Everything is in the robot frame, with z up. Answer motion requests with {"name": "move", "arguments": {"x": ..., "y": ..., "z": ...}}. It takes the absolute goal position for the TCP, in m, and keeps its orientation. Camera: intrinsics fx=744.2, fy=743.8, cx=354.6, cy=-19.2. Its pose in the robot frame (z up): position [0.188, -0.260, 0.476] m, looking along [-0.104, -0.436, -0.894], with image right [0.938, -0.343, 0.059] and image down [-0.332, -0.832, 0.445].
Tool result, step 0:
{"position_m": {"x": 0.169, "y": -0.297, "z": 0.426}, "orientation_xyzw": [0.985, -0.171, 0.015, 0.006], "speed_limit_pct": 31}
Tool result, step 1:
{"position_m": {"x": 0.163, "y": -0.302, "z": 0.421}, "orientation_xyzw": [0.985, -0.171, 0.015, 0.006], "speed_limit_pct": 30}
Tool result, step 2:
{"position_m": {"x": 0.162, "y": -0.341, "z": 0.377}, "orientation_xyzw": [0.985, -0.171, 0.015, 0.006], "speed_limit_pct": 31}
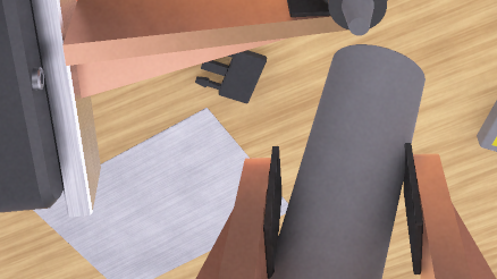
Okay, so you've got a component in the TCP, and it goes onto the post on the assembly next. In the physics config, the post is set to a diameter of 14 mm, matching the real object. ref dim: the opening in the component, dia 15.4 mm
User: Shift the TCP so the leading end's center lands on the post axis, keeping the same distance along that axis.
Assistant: {"name": "move", "arguments": {"x": 0.159, "y": -0.340, "z": 0.377}}
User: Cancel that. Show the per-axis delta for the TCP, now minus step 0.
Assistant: {"x": -0.007, "y": -0.044, "z": -0.049}
